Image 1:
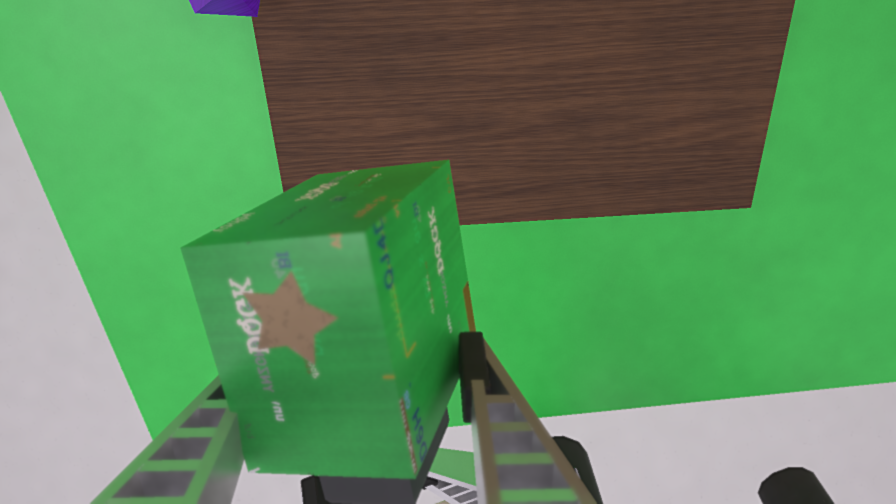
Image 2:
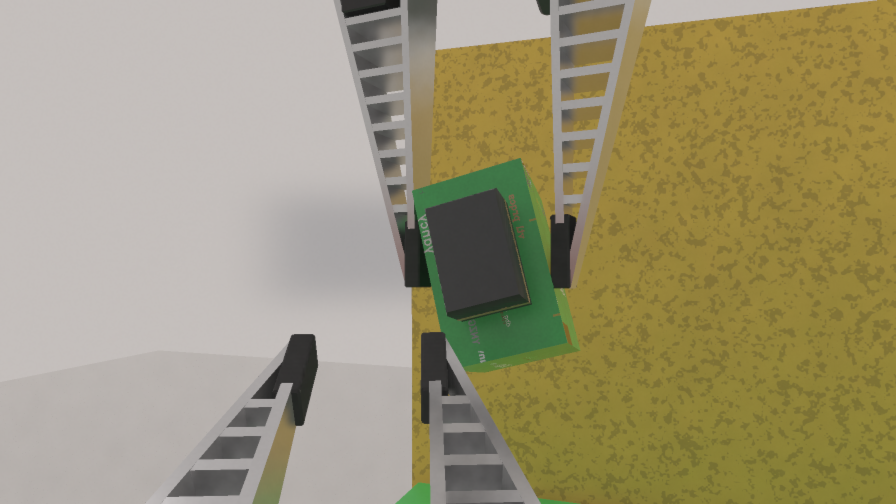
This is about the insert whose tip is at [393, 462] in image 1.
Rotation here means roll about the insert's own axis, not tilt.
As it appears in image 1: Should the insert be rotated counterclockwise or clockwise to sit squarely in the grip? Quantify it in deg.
16° counterclockwise

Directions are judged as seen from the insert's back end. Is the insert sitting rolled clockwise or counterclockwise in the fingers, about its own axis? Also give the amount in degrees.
16° clockwise
